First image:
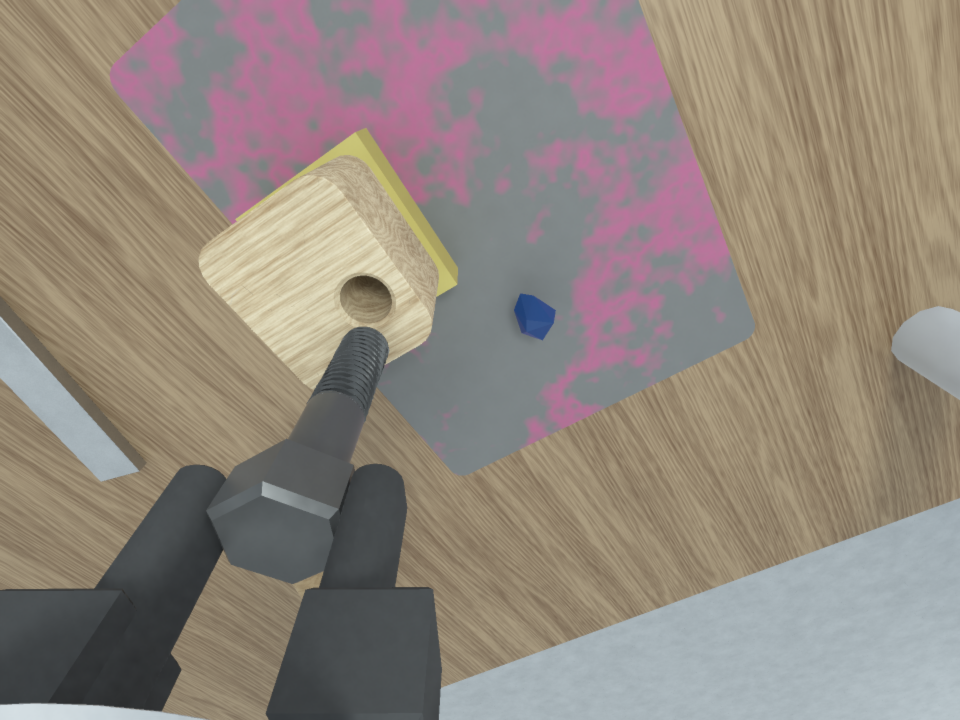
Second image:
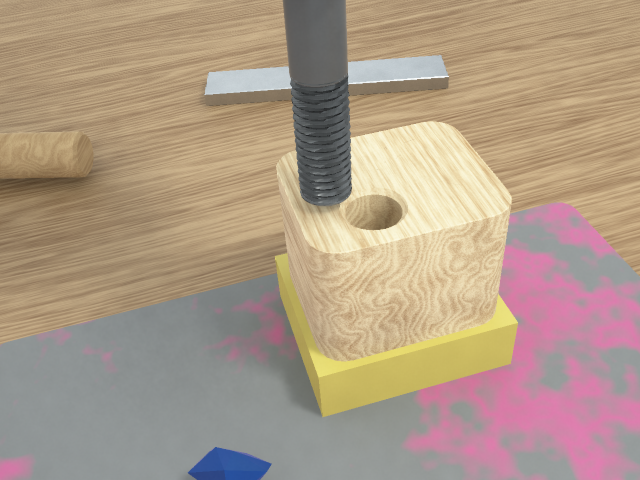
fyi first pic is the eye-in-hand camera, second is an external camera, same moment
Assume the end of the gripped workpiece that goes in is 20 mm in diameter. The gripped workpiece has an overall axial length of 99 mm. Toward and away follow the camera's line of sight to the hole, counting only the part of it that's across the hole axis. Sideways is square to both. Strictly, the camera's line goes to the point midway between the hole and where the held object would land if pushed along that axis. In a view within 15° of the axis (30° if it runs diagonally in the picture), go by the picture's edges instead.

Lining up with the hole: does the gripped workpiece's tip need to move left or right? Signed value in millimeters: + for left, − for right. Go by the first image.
7

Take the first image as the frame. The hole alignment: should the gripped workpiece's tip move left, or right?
left

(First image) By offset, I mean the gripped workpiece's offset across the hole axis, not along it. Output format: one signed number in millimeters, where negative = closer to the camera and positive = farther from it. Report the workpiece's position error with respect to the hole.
17

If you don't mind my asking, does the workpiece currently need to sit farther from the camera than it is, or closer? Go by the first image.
closer

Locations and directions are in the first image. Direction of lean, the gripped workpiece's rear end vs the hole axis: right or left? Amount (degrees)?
left, 1 degree

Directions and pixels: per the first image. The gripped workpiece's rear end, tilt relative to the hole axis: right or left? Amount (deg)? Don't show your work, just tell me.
left, 1 degree
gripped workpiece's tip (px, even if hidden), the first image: [366, 346]
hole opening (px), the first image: [365, 302]
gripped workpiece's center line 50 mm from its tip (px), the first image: [333, 418]
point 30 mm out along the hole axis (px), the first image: [349, 335]
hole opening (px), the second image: [373, 207]
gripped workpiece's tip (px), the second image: [326, 191]
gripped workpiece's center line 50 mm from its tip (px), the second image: [318, 68]
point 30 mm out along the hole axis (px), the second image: [372, 139]
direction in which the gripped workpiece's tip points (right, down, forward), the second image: [0.06, 0.77, 0.64]
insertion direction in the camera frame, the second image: [0.06, 0.75, 0.66]
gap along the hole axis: 4 mm
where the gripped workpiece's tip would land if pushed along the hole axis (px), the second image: [326, 200]
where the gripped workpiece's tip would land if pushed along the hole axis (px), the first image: [368, 341]
